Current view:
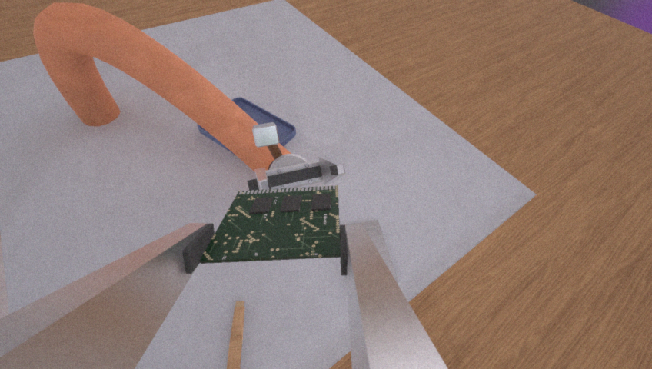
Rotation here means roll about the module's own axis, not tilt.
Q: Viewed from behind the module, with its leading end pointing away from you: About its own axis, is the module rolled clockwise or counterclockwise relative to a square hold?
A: counterclockwise
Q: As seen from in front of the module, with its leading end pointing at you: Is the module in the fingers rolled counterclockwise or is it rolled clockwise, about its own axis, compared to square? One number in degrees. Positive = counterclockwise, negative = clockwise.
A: -4.4
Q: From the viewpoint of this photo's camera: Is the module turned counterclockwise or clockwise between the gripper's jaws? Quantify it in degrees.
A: 4.4° counterclockwise
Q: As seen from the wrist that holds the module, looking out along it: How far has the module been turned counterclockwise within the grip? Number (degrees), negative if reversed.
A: 4.4
